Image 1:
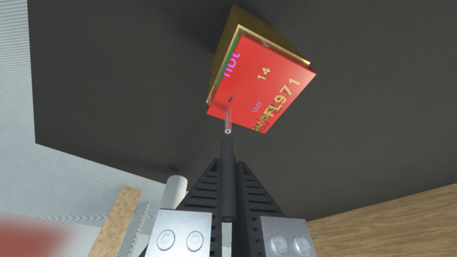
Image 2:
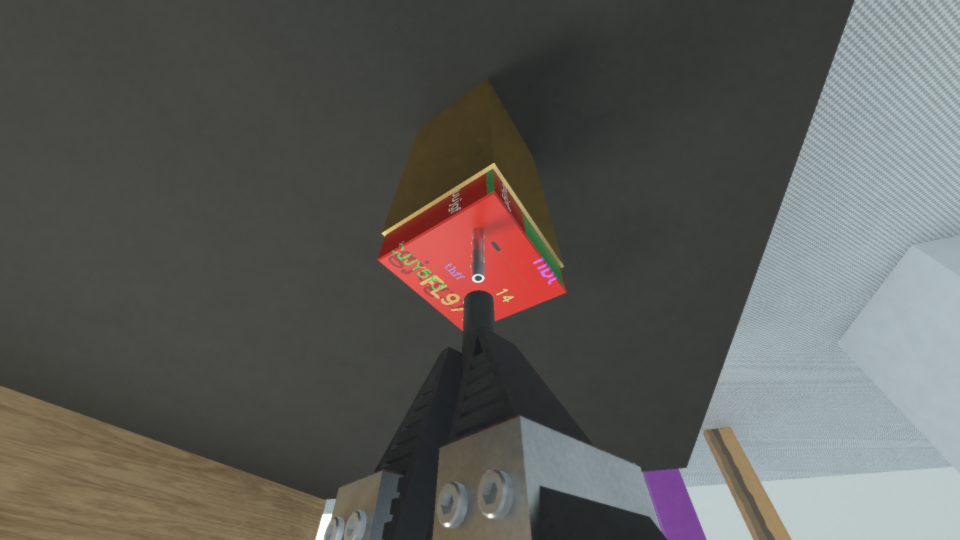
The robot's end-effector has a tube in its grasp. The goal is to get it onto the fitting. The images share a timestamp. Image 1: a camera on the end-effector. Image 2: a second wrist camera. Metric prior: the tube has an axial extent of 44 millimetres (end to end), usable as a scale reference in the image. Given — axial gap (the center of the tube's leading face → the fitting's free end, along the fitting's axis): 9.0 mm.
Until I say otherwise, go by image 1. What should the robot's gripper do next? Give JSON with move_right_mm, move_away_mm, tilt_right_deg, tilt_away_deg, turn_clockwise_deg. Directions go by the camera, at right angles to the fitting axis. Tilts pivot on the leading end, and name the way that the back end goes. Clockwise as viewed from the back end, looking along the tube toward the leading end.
{"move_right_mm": 0.1, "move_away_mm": 0.1, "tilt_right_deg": 0, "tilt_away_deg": 0, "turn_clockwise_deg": 0}
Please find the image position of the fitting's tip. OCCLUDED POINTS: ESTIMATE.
(227, 131)
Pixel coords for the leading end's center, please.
(227, 141)
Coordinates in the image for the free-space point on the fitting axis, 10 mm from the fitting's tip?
(227, 142)
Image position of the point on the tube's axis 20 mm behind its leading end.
(227, 169)
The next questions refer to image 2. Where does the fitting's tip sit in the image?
(478, 278)
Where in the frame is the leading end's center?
(478, 299)
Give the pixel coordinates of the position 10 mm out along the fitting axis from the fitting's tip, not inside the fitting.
(478, 302)
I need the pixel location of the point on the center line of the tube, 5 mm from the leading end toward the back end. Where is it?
(478, 312)
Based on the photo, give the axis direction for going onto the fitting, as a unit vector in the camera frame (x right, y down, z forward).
[0.00, -0.69, 0.73]
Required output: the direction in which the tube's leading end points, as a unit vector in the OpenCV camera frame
[0.00, -0.68, 0.73]
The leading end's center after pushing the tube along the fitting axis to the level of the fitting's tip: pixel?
(478, 278)
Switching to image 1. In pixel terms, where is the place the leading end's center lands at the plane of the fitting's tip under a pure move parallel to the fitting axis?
(227, 131)
